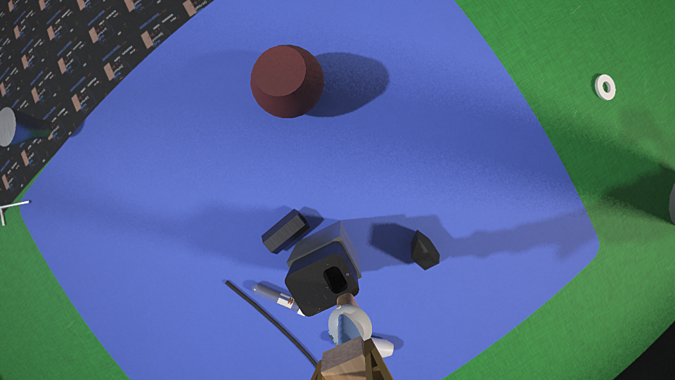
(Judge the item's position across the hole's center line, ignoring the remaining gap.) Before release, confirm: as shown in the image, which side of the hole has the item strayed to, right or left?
Right
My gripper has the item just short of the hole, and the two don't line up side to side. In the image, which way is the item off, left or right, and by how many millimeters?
Right, 8.1 mm
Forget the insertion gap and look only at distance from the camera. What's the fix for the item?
Move it toward the camera.
